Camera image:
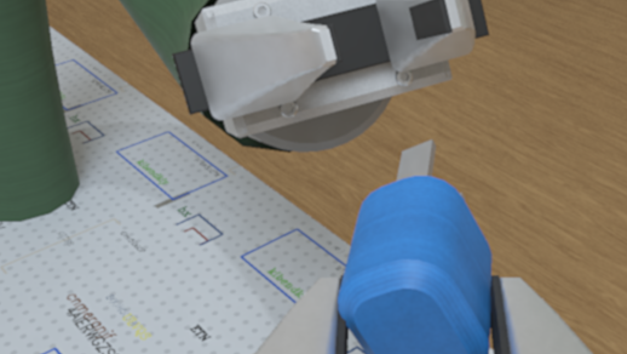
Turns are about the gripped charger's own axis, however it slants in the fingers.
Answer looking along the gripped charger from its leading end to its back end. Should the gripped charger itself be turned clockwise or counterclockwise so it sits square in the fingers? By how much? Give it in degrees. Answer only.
28 degrees counterclockwise

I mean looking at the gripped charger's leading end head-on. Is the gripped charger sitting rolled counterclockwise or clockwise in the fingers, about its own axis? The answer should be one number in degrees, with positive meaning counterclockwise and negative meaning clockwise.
-28

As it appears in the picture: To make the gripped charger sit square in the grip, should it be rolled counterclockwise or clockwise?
Clockwise

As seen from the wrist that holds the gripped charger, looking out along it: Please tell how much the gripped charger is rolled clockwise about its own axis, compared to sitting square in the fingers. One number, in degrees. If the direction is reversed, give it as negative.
-28
